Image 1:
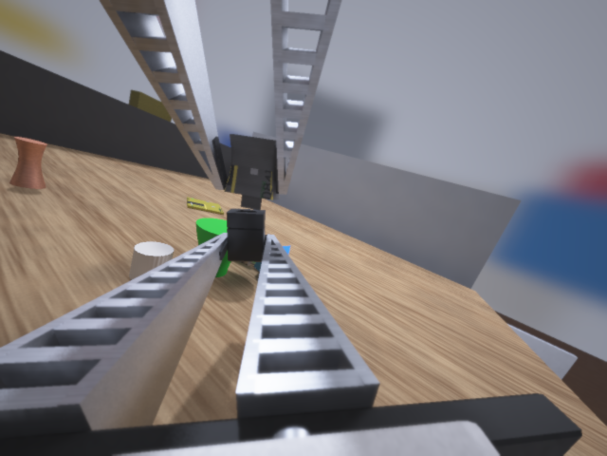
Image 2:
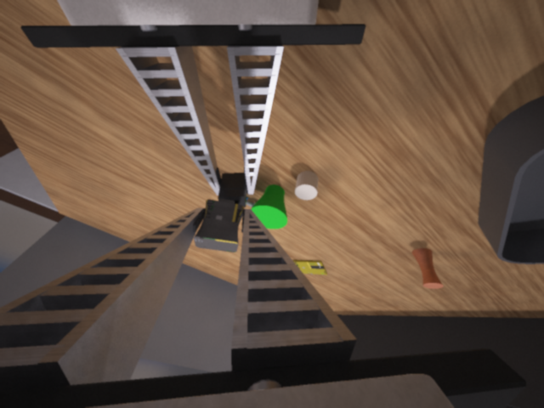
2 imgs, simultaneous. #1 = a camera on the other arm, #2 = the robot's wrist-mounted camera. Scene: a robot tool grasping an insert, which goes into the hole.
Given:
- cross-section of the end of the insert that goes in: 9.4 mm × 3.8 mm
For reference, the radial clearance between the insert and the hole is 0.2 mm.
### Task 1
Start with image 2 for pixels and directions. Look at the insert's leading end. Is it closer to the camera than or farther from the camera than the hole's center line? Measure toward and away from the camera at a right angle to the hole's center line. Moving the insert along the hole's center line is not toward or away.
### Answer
closer
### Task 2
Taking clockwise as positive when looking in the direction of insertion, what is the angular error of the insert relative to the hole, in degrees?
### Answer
14°
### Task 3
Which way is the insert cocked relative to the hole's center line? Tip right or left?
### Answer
right
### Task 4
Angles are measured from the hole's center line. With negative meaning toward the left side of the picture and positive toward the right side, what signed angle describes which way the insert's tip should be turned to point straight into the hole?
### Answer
-5°
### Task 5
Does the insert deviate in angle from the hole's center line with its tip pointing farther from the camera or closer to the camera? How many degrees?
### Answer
closer, 5 deg
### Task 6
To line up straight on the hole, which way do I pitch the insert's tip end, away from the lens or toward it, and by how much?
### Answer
Away from the lens, 5°
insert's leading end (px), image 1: [251, 208]
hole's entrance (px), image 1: [247, 211]
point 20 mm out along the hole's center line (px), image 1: [247, 167]
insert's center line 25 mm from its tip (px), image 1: [258, 151]
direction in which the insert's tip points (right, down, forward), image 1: [-0.16, 0.97, 0.18]
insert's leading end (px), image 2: [226, 201]
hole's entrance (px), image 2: [232, 202]
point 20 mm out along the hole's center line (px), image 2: [229, 228]
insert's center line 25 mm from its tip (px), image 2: [218, 237]
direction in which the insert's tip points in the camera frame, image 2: [0.04, -0.80, 0.60]
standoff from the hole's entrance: 2.1 mm
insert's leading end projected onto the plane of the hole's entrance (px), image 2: [227, 199]
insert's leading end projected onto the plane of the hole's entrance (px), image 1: [251, 212]
